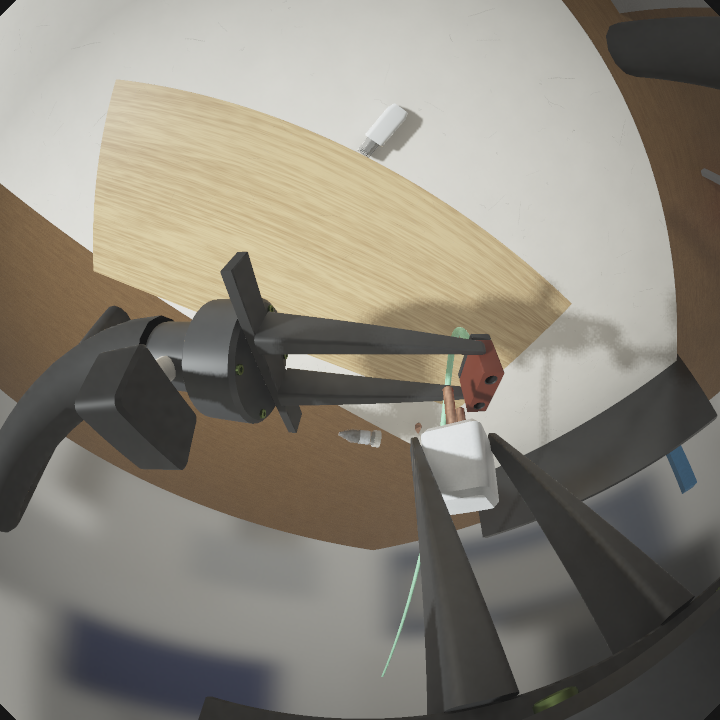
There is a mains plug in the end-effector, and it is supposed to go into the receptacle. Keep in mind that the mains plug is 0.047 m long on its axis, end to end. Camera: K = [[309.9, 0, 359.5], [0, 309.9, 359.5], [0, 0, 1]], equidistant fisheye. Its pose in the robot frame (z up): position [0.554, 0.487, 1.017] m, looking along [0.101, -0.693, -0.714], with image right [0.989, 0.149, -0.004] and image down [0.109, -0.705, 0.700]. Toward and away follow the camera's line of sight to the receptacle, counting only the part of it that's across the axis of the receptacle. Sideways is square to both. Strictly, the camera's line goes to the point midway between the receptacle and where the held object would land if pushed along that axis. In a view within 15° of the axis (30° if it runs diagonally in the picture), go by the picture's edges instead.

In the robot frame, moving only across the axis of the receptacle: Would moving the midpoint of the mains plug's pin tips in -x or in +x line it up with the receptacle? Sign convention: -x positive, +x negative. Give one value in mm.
-14.4
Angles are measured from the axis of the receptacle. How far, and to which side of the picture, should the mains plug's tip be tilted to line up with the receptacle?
5° to the left
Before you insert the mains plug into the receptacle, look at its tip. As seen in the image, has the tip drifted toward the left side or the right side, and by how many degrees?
The right side, 5 degrees
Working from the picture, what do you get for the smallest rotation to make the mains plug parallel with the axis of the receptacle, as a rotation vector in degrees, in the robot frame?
[-4, 3, 0]
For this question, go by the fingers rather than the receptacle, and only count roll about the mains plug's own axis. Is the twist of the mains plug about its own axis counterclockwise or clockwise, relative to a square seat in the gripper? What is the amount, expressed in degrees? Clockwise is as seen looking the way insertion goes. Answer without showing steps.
30° counterclockwise
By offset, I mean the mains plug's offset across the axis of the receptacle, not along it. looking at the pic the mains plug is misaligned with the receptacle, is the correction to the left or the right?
to the right
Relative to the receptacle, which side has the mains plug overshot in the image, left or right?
Left
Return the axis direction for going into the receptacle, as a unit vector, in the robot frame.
[-0.01, 0.04, -1.00]
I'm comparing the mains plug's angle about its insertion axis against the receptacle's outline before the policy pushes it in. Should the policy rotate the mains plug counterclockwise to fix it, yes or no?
No.
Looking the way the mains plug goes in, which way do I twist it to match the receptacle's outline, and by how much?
Clockwise, 29°
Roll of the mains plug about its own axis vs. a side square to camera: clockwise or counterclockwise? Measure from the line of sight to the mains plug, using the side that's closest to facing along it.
counterclockwise
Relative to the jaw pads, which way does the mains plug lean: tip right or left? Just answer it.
right
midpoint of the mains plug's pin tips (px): (454, 399)
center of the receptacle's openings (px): (484, 393)
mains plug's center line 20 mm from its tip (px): (458, 440)
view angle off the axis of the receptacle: 57°
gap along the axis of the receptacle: 1.5 mm
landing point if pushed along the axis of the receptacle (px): (453, 396)
